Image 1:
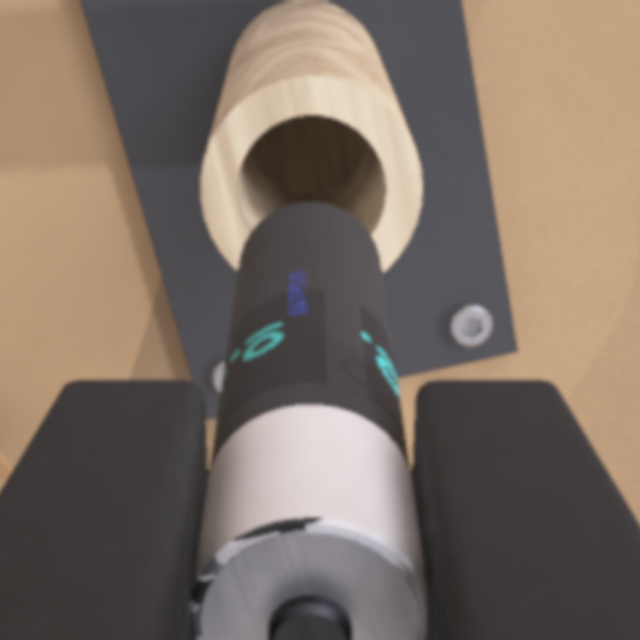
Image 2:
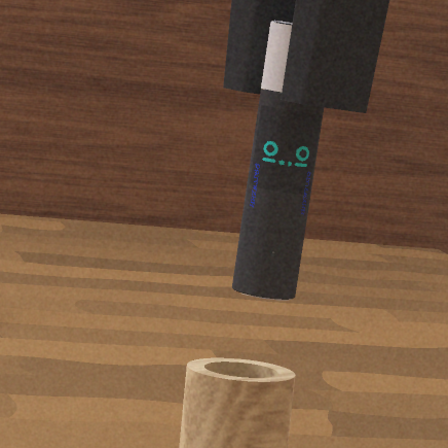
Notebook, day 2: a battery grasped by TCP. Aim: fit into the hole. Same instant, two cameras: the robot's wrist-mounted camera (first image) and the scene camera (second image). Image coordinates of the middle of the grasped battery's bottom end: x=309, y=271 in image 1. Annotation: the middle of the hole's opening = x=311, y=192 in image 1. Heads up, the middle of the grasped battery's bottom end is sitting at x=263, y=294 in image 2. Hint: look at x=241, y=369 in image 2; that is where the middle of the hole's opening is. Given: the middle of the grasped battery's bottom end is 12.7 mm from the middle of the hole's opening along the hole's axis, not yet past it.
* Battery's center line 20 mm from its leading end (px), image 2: x=281, y=173
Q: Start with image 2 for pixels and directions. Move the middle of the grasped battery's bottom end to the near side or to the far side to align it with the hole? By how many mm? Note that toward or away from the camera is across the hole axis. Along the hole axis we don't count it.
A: Near side, 1.2 mm
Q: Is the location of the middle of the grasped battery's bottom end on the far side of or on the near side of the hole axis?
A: Far side
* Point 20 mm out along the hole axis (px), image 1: x=315, y=266
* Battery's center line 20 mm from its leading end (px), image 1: x=309, y=388
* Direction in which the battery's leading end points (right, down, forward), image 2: [-0.16, 0.97, 0.17]
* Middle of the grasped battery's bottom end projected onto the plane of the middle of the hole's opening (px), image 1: x=307, y=224
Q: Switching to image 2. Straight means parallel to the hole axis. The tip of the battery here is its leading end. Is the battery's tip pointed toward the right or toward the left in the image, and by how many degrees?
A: Toward the left, 2.7°
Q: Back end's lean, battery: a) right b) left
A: a
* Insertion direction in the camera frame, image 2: [-0.11, 0.98, 0.18]
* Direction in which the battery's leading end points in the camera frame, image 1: [0.00, -0.52, 0.85]
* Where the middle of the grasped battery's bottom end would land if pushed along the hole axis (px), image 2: x=255, y=369
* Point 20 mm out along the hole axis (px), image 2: x=253, y=249
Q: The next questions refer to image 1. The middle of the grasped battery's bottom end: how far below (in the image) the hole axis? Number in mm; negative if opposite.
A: +2.6
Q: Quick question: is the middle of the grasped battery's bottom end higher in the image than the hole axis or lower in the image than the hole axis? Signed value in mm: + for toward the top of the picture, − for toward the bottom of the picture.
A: -2.6
